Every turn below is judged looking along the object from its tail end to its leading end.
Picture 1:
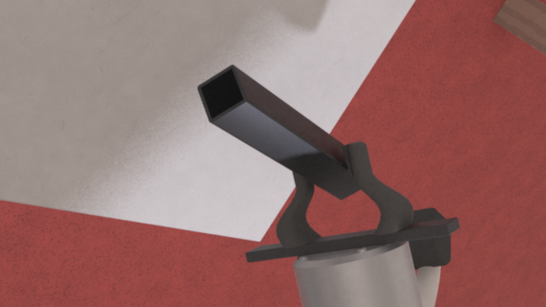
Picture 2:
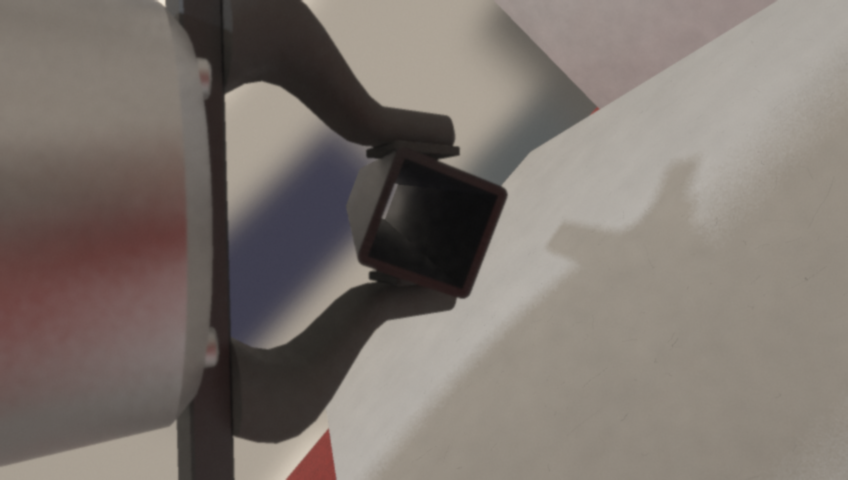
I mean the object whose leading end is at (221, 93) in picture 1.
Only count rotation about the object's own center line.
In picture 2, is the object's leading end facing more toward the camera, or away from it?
away
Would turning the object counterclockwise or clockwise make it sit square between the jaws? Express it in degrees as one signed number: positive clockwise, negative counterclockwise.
-21
